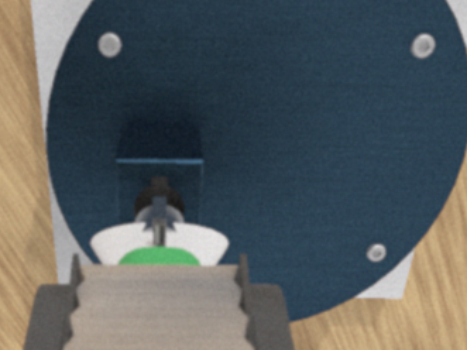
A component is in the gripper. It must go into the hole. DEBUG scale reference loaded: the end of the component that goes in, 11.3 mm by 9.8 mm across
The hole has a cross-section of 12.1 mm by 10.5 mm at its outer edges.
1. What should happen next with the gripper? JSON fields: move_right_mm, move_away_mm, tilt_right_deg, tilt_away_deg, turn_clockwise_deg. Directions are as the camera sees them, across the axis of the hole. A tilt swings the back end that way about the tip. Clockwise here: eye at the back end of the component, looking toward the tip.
{"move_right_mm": -0.2, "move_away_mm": -0.1, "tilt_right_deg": 0, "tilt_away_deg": 0, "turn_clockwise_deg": 0}
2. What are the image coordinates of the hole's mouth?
(159, 209)
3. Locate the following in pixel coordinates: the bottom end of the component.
(159, 226)
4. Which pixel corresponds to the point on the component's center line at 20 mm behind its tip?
(159, 278)
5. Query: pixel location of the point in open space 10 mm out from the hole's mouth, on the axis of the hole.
(158, 230)
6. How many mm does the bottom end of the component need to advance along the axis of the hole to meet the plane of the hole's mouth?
8.1 mm
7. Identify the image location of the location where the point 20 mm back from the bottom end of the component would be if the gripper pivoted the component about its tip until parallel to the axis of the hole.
(158, 278)
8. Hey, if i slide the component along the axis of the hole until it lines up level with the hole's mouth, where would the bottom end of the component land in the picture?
(159, 209)
